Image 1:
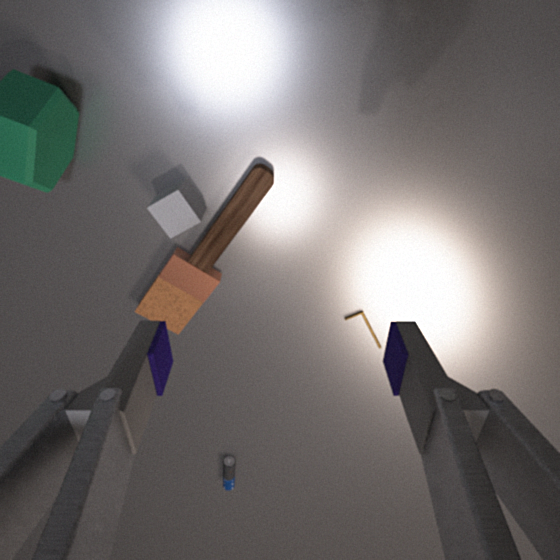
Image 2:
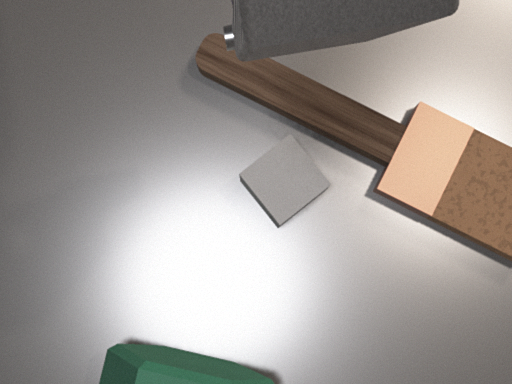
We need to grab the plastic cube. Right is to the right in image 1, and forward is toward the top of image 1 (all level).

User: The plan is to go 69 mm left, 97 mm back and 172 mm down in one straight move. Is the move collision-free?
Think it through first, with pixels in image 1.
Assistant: Path of the gripper's tip: (278, 341) to (203, 297)
Height above the table: 164 mm to -8 mm
After 185 mm, a finger hits the paintbrush at (155, 309).
Answer: No.
